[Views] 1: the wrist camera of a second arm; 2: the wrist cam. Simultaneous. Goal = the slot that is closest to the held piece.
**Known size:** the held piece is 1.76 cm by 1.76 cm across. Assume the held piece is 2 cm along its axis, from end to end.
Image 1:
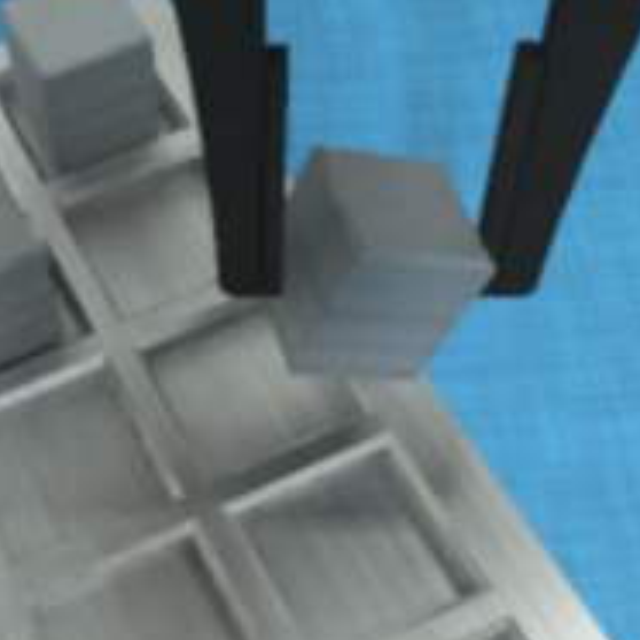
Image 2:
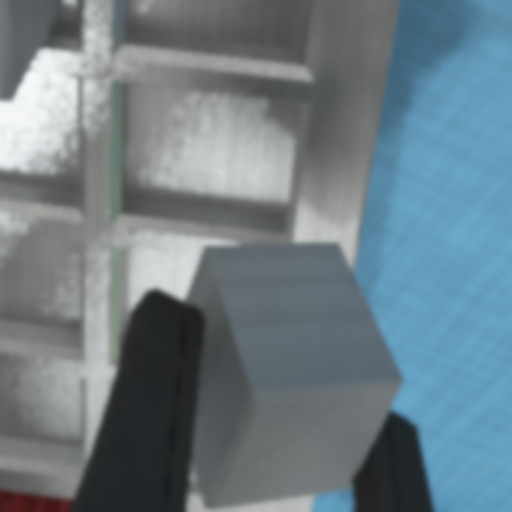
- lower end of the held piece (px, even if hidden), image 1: x=330, y=327
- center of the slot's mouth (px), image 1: x=251, y=375
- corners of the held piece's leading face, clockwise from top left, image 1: x=256, y=275, x=366, y=284, x=405, y=380, x=290, y=374
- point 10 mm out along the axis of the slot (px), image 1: x=251, y=332
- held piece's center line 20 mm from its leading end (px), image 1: x=405, y=205
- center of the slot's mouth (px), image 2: x=205, y=168
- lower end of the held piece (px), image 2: x=250, y=292
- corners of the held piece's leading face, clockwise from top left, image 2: x=206, y=245, x=329, y=241, x=289, y=335, x=170, y=343
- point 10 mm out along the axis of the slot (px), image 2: x=193, y=225
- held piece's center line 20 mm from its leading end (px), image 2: x=305, y=446
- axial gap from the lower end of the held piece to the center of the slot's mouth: 13.7 mm
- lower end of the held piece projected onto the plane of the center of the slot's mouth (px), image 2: x=260, y=209
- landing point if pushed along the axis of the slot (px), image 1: x=322, y=386
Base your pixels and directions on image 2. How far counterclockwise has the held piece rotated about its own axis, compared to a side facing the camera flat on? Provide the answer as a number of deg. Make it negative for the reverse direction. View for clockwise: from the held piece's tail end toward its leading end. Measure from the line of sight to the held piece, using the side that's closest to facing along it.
-31
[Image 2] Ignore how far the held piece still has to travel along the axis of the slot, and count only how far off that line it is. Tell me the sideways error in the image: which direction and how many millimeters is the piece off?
Right, 8.2 mm
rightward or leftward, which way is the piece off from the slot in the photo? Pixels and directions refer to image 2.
rightward
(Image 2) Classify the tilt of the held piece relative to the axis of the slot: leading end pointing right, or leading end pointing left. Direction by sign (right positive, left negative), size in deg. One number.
-23
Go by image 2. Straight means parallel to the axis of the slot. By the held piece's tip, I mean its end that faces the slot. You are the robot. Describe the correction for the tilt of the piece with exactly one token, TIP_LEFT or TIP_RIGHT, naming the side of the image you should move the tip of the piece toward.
TIP_RIGHT
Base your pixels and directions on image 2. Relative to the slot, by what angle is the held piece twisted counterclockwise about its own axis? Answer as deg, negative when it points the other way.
-13
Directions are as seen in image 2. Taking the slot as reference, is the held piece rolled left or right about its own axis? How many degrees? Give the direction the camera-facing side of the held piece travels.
right, 13 deg
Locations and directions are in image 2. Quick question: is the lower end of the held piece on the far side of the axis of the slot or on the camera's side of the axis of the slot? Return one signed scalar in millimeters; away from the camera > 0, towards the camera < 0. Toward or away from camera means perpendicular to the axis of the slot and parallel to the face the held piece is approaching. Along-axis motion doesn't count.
5.7
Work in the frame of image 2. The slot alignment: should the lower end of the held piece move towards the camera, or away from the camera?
towards
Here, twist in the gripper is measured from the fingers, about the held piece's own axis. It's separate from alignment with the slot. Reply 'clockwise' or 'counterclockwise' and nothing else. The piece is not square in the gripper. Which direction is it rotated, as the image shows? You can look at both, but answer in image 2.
counterclockwise
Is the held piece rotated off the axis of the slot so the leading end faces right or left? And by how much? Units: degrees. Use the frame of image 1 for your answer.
left, 20 deg
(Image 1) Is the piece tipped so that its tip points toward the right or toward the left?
Its tip points toward the left.
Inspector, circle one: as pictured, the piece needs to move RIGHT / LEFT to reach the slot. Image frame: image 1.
Left
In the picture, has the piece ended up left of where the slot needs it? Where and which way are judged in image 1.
No
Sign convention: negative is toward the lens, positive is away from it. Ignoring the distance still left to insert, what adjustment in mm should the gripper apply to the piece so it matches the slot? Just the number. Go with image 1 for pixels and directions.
1.2
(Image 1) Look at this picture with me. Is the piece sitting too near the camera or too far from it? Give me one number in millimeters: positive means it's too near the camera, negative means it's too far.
+1.2 mm
